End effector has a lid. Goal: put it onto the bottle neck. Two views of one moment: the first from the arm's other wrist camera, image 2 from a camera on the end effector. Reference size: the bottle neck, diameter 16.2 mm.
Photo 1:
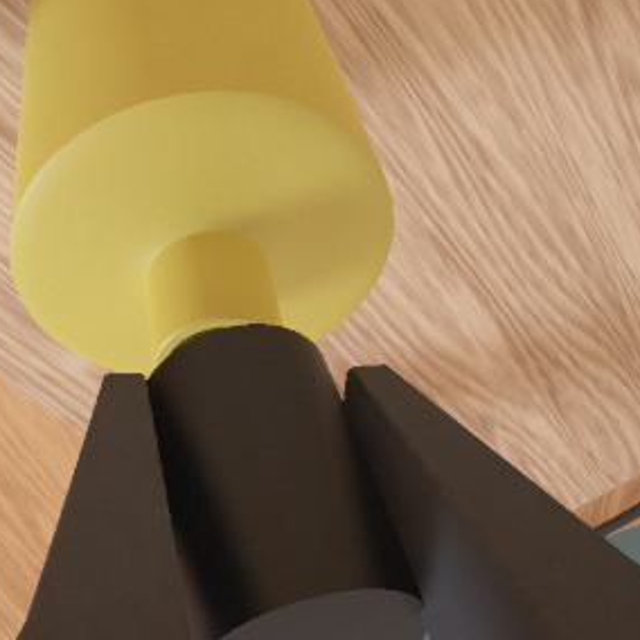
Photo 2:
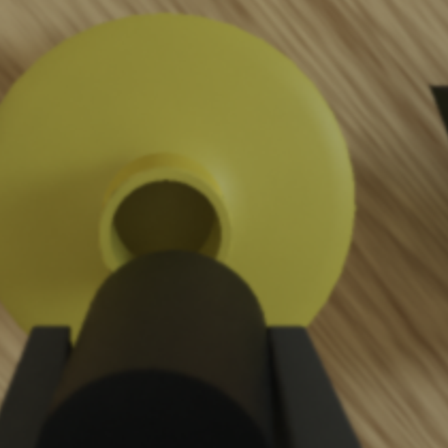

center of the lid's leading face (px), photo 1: [234, 394]
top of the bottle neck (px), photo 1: [221, 364]
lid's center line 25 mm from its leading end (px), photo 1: [294, 595]
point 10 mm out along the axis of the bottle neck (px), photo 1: [230, 431]
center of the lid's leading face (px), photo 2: [175, 336]
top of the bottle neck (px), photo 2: [165, 235]
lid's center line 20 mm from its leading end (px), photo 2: [162, 418]
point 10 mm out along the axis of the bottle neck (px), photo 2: [167, 252]
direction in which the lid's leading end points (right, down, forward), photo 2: [0.09, -0.29, 0.95]
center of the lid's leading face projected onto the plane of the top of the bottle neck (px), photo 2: [172, 308]
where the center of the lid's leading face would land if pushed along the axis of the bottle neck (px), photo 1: [221, 312]

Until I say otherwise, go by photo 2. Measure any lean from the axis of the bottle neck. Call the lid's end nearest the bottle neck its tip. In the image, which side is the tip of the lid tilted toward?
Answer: Right

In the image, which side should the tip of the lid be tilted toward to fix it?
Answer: Left

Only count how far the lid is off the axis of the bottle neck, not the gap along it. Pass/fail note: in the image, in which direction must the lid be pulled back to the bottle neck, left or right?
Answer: Left

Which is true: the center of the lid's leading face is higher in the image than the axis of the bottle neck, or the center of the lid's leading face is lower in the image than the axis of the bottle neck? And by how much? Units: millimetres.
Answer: lower, 8.9 mm

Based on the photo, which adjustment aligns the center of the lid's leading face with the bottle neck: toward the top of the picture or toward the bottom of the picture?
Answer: up

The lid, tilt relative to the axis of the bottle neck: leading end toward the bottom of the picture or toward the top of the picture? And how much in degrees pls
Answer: up, 6°

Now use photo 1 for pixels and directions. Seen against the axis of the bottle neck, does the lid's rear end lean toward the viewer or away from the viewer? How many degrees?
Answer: toward, 5°

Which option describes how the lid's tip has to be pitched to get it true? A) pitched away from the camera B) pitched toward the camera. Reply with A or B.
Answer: B
